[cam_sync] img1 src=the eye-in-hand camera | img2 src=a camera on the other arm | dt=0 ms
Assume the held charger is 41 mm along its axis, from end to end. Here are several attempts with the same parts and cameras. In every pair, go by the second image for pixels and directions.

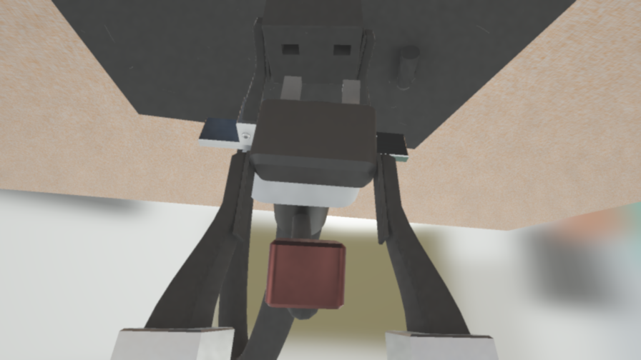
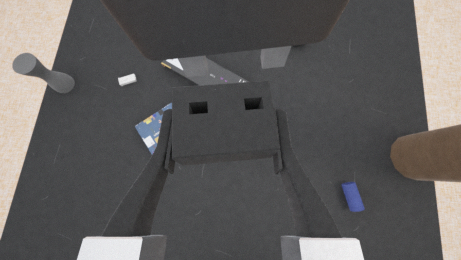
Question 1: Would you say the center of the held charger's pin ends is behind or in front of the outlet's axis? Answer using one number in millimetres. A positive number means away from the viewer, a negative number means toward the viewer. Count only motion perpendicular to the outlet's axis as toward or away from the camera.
2.7
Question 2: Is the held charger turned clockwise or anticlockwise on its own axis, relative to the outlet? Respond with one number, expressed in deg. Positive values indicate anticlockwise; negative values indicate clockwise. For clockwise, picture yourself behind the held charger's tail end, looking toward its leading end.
0
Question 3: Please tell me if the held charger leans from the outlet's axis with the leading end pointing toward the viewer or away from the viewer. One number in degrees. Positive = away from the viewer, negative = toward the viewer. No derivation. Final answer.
2
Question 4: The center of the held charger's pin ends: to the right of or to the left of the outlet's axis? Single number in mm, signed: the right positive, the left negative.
2.6
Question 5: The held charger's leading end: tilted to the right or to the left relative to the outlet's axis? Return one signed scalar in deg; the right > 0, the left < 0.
4
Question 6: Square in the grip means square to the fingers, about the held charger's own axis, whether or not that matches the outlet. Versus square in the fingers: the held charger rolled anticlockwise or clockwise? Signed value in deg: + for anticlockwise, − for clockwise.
0
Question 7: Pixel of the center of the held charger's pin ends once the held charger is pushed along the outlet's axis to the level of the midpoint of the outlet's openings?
x=232, y=99
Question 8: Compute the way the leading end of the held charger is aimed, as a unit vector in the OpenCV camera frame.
[0.05, 0.27, 0.96]

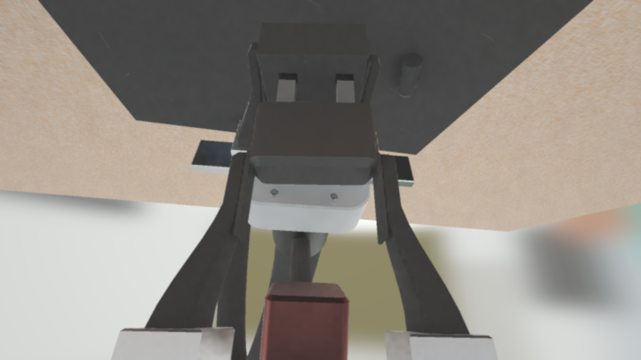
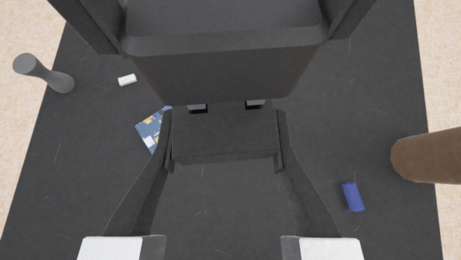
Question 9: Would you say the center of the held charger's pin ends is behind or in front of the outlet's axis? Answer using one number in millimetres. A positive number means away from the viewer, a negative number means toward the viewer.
0.0
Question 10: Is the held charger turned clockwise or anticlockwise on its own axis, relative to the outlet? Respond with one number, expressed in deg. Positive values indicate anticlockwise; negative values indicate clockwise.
0
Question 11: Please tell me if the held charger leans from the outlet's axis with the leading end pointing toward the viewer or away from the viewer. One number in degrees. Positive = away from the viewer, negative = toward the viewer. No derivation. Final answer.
0
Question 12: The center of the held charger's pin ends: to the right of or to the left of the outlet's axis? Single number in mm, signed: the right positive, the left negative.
0.0
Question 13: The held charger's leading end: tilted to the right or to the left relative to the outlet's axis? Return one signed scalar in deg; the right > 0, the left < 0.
0
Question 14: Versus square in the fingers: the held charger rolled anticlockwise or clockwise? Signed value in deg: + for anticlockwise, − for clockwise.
0
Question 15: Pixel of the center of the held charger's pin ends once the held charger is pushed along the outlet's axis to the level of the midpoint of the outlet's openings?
x=226, y=105
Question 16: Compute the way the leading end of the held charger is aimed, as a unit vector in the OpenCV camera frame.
[-0.01, 0.31, 0.95]

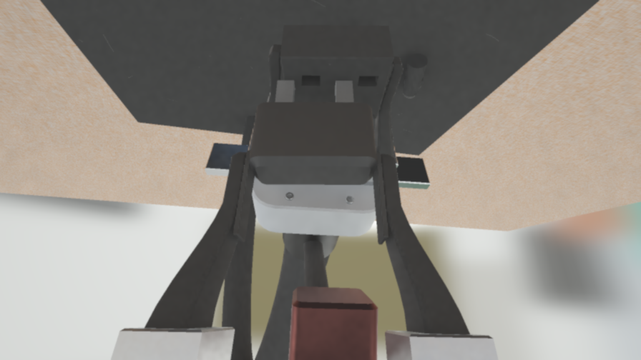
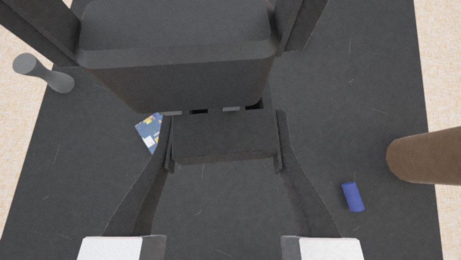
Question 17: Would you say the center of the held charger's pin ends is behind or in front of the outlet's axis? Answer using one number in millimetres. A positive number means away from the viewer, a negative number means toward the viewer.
0.0
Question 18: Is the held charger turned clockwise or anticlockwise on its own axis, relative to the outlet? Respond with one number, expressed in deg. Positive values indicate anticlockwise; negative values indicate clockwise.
0
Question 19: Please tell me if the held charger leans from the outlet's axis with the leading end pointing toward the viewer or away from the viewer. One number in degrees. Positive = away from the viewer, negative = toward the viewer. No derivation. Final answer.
0
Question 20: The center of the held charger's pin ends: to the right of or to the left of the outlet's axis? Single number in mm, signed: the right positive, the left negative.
-9.4
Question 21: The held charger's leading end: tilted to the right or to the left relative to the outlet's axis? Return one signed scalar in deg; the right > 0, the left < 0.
0
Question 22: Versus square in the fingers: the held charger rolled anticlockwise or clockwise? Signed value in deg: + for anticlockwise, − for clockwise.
0
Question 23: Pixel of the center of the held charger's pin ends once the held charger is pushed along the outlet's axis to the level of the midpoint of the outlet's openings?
x=202, y=109
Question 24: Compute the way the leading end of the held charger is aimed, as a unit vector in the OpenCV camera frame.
[-0.02, 0.31, 0.95]
